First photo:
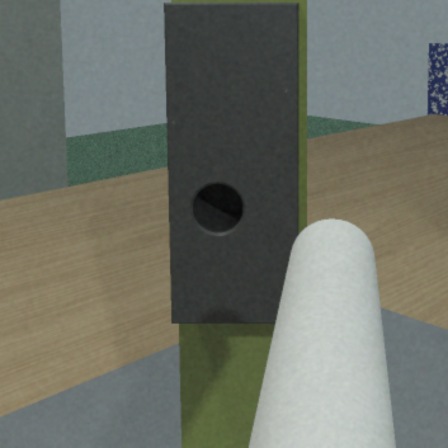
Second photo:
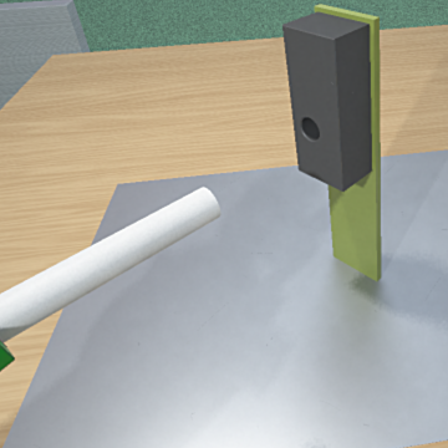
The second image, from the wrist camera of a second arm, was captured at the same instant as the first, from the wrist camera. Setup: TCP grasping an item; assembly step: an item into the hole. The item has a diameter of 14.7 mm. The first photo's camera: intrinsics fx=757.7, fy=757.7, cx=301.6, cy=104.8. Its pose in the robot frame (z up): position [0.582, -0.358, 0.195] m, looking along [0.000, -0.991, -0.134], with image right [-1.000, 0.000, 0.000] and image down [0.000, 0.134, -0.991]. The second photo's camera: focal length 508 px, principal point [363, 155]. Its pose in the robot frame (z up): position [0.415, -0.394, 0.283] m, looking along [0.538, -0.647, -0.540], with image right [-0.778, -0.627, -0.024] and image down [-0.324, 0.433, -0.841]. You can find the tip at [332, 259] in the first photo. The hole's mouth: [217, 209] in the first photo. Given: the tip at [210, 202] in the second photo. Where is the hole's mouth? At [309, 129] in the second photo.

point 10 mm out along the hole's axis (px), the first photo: [213, 218]
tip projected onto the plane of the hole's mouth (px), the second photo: [347, 120]
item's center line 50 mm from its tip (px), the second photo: [93, 267]
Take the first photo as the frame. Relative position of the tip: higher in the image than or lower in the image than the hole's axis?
higher
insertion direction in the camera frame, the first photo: [0.00, -0.13, 0.99]
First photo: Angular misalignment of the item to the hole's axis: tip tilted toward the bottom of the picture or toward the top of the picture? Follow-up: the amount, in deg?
0°
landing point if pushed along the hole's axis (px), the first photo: [320, 155]
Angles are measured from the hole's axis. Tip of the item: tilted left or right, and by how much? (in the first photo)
Right by 3°
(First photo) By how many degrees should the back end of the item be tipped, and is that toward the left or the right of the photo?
3°, toward the right.
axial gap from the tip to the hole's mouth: 90 mm
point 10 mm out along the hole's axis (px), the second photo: [297, 136]
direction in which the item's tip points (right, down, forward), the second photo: [0.67, -0.42, 0.61]
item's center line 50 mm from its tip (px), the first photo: [324, 416]
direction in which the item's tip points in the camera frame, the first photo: [0.06, -0.14, 0.99]
